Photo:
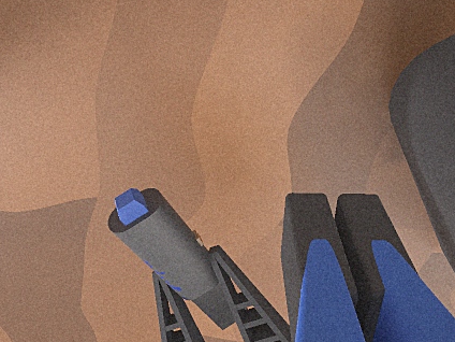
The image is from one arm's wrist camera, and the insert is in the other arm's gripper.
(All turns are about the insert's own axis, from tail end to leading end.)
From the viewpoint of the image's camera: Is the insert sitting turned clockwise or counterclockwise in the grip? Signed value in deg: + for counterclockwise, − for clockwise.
17
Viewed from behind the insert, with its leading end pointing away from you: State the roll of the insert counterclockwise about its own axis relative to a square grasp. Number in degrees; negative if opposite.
-17
